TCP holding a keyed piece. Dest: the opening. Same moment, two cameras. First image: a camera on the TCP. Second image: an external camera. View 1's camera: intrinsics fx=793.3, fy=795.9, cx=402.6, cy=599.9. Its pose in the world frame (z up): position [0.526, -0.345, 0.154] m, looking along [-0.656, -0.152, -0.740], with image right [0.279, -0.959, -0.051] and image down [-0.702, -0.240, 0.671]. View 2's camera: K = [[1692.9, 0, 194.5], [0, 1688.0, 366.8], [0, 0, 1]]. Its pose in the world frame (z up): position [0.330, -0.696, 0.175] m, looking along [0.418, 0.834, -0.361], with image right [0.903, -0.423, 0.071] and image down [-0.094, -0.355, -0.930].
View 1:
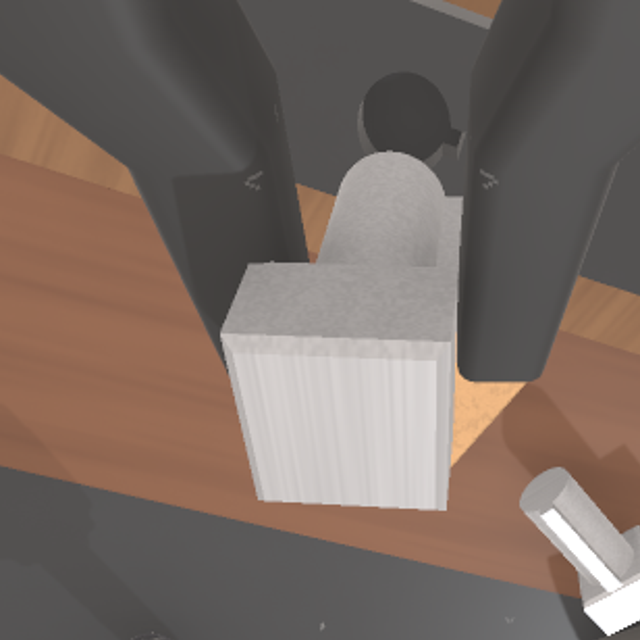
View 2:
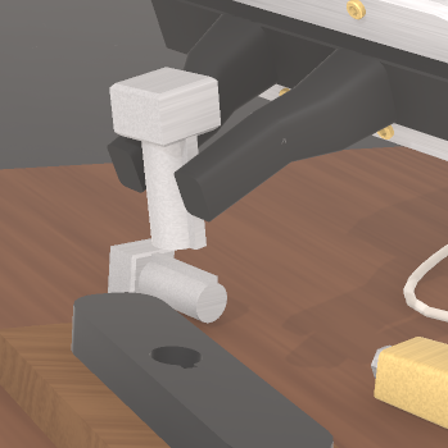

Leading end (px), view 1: [392, 210]
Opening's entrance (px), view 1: [403, 127]
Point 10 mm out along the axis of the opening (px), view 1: [400, 144]
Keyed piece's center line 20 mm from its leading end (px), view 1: [370, 308]
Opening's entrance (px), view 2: [176, 355]
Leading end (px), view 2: [178, 240]
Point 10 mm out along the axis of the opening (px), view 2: [178, 317]
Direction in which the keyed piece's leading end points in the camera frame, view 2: [0.08, 0.90, 0.43]
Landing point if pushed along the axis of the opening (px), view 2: [169, 357]
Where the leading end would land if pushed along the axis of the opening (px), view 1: [405, 144]
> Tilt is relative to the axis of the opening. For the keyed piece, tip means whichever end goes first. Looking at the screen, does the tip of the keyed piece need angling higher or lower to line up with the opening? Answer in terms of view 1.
Lower
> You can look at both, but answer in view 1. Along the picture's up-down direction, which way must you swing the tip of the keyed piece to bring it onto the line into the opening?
Downward
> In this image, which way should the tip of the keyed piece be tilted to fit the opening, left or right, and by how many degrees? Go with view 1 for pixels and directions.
Left, 2.7 degrees
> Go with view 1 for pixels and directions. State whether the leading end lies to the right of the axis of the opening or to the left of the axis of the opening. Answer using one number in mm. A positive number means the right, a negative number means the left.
0.2
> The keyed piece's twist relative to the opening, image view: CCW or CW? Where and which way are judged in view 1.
CCW
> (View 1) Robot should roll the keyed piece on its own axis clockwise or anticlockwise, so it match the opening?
clockwise
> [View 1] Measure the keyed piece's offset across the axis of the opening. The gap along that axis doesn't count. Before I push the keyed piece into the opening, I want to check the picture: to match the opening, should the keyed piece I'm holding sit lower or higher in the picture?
higher
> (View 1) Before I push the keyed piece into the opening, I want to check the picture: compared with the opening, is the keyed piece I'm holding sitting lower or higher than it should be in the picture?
lower
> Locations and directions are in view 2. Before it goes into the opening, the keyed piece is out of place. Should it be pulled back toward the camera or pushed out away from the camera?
Pushed out
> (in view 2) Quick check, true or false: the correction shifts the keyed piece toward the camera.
False
